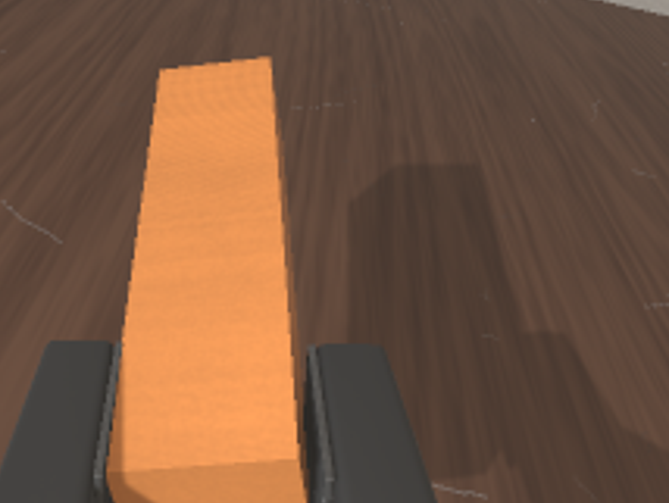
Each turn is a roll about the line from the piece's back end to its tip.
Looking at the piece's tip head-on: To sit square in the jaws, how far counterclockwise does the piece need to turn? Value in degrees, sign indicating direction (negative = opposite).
9
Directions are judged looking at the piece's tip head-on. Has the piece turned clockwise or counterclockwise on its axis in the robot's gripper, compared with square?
clockwise
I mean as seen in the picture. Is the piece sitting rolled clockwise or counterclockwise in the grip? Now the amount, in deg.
counterclockwise, 9°
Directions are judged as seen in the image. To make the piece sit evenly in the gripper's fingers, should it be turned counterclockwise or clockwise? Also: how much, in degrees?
clockwise, 9°
